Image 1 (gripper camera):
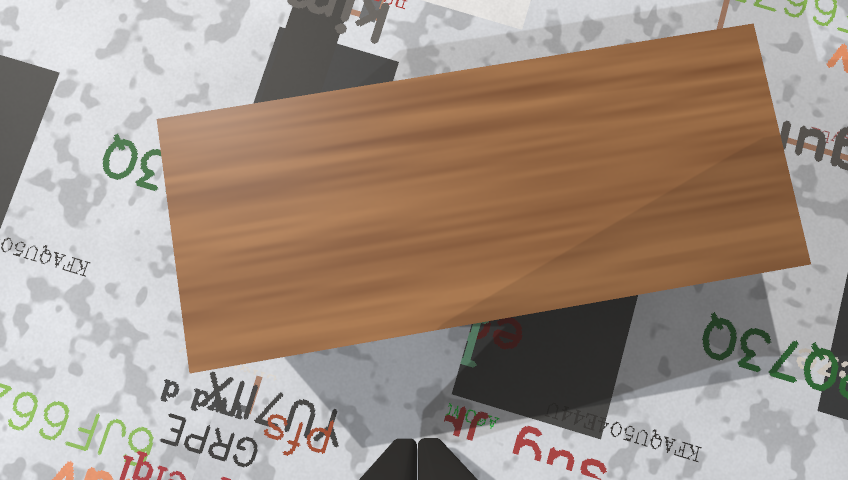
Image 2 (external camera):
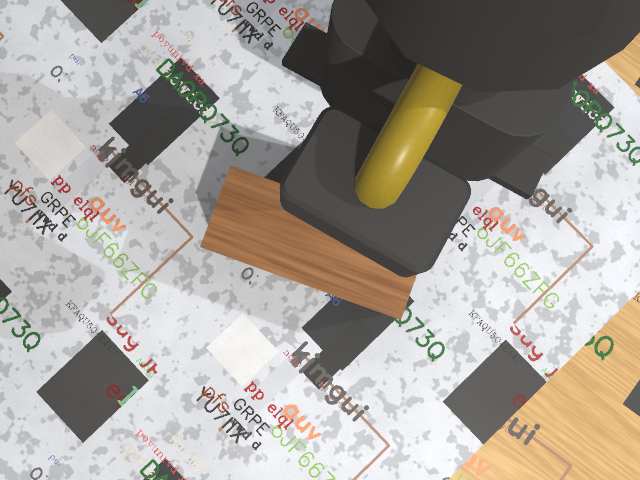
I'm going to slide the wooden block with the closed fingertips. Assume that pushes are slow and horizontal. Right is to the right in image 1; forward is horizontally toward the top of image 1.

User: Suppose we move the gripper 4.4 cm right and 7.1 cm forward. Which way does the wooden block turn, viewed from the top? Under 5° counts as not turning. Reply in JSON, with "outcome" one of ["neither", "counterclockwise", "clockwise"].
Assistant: {"outcome": "counterclockwise"}
